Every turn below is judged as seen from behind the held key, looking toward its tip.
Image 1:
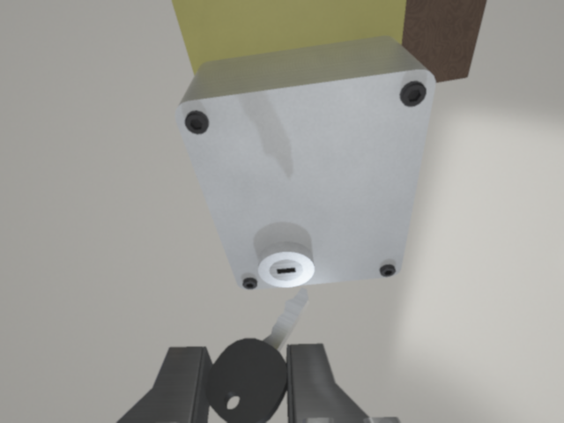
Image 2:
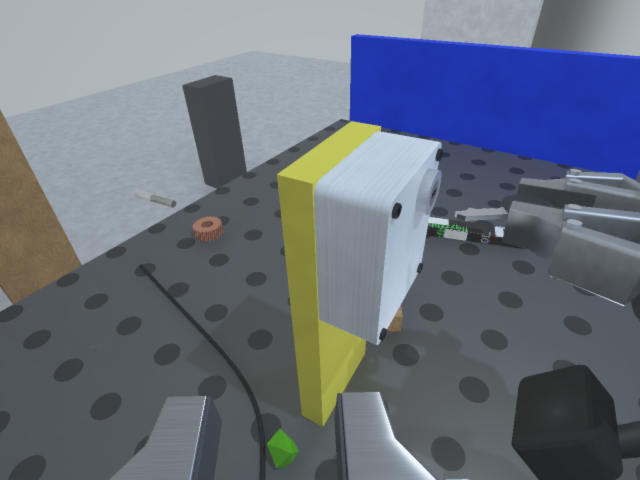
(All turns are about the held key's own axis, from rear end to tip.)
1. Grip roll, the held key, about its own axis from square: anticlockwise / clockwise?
anticlockwise
